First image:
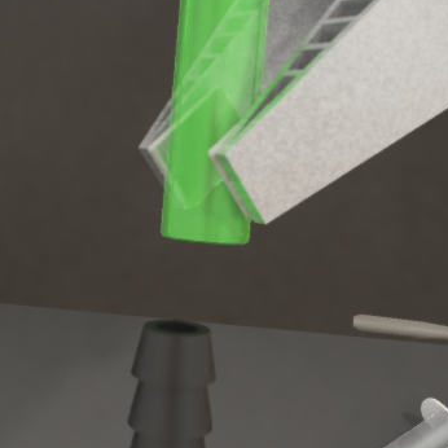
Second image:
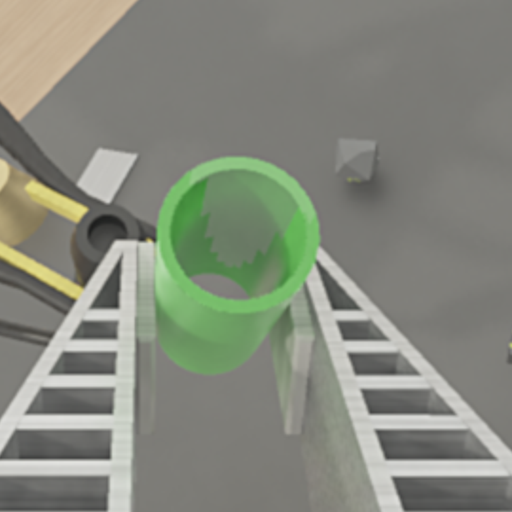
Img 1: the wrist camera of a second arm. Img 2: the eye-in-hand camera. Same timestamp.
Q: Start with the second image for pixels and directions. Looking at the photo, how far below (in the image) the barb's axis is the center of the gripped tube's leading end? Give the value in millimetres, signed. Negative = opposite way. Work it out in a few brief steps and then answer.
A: Leading end at (208, 319), barb at (107, 233)
Gap along the axis ≈ 10.8 mm
Pushed straight on, it lands at (204, 333)
Its miss has a component of 100.0 px toward the bottom of the picture
Scale that way ≈ 6.48 px/mm
Offset = 100.0 / 6.48 = 15.4 mm
Answer: 15.4
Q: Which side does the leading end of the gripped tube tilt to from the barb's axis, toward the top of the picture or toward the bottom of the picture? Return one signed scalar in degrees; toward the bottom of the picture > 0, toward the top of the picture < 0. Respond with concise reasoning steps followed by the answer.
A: Leading end at (208, 319)
30 mm back along its center line: (226, 268)
If it were straight, that would be at (226, 264)
The difference has a component of 3.9 px toward the bottom of the picture
At about 9.0 px/mm, that's 3.9 / 9.0 = 0.4 mm
Its rear end leans asin(0.4 / 30) = 1° that way, so its leading end points toward the top of the picture
Answer: -1
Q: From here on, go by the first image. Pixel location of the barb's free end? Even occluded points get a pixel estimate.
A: (176, 327)
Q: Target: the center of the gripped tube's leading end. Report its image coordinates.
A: (204, 238)
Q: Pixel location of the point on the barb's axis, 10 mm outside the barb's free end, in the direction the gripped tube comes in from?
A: (181, 258)
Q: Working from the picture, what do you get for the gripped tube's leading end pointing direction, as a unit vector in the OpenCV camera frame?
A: [-0.08, 1.00, -0.01]
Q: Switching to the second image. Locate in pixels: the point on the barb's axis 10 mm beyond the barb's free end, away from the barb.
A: (104, 213)
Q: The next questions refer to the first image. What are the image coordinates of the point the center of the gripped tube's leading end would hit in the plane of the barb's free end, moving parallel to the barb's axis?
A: (199, 300)
